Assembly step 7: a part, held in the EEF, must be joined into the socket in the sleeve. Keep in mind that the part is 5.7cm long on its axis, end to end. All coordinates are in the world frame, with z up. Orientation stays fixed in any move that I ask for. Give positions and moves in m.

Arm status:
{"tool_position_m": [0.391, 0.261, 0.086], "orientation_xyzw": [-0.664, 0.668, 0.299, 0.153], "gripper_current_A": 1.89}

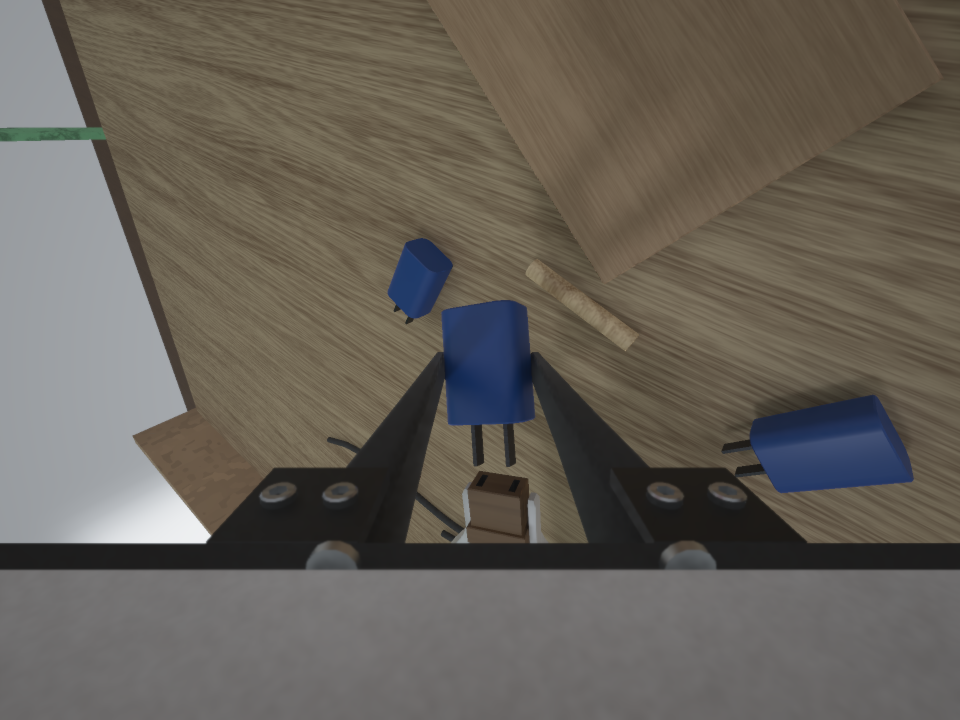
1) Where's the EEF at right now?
[0.391, 0.261, 0.086]
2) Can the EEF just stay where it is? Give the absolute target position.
[0.391, 0.261, 0.086]
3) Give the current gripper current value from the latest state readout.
1.89 A
